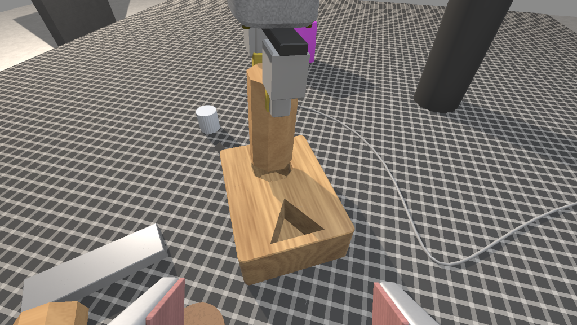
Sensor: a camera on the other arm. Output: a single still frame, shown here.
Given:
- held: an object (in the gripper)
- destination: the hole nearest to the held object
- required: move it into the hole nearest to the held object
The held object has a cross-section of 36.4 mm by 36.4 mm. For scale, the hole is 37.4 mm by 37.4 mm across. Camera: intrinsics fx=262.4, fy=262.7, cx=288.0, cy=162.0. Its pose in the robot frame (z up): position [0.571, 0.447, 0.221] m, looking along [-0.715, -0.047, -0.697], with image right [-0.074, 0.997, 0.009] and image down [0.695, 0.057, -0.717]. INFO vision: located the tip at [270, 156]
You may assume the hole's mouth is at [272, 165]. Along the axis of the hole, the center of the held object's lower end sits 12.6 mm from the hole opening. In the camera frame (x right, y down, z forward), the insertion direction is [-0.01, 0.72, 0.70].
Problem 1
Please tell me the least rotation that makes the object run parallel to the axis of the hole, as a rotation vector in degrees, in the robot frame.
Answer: [3, 1, 0]
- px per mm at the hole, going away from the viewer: 0.7
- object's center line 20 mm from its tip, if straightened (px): [270, 140]
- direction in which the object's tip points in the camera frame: [-0.07, 0.73, 0.68]
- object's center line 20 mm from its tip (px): [271, 139]
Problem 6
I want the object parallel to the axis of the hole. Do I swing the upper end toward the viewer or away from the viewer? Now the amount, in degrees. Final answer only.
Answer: 0.8° toward
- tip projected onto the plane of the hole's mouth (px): [271, 166]
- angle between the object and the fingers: 0.0°
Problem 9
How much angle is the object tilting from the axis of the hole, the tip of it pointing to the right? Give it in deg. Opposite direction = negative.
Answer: -3.5
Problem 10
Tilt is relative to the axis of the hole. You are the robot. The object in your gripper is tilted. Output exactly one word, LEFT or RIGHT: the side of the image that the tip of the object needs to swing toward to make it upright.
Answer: RIGHT
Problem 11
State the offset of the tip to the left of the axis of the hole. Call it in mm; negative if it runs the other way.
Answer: 1
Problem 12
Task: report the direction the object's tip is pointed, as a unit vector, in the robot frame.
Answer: [0.02, -0.06, -1.00]
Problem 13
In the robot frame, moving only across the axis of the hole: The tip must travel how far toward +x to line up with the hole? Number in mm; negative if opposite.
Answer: -1
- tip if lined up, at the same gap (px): [271, 156]
